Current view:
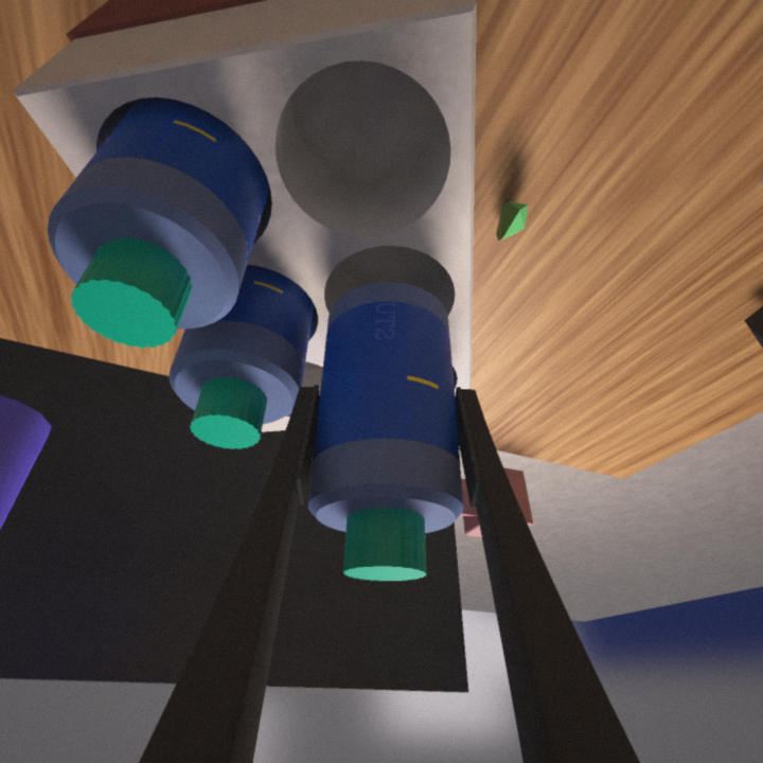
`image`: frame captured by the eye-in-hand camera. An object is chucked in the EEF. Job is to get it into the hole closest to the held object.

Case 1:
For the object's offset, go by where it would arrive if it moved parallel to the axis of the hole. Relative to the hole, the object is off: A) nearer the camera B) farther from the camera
B
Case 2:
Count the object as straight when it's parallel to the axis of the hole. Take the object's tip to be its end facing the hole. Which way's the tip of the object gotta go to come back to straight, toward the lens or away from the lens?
Away
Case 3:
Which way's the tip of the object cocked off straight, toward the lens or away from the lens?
Toward
